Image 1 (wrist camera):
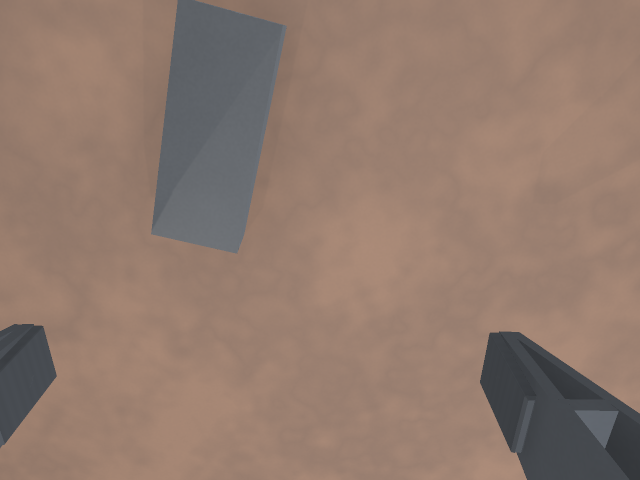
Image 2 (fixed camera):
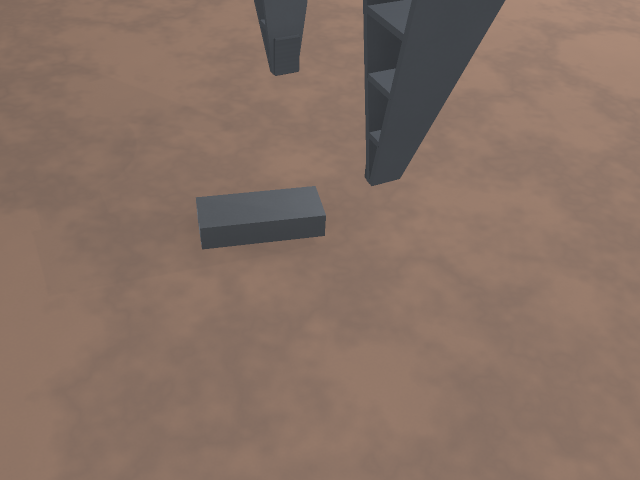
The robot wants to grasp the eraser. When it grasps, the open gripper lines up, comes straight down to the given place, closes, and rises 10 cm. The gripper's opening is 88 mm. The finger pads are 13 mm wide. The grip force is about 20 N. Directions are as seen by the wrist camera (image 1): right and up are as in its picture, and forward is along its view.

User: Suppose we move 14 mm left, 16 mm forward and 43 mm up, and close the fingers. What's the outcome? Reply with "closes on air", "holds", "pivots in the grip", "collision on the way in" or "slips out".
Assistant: holds
